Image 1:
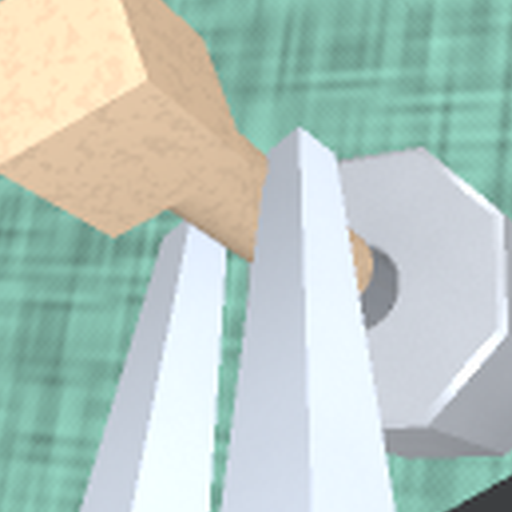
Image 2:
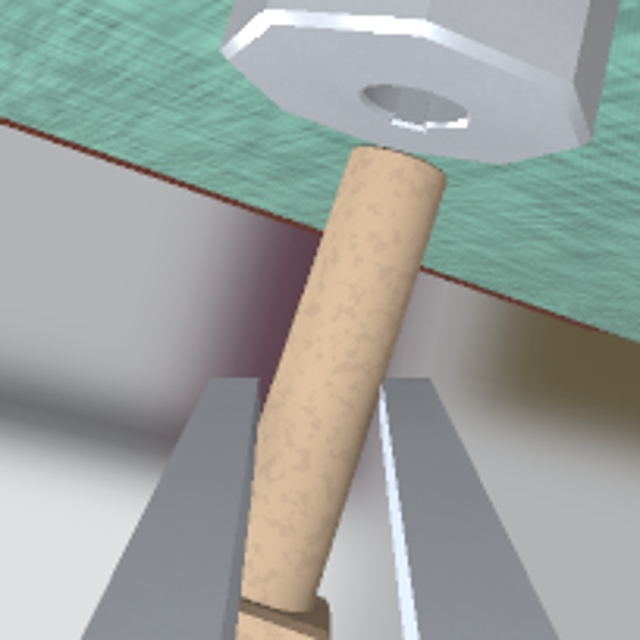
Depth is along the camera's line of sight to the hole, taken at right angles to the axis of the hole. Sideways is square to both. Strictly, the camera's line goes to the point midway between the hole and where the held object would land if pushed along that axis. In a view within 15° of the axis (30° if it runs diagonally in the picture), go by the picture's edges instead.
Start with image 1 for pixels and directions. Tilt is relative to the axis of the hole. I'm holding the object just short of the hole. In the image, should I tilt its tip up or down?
Up

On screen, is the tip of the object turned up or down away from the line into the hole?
down

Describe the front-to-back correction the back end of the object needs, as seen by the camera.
Leaning away from the camera
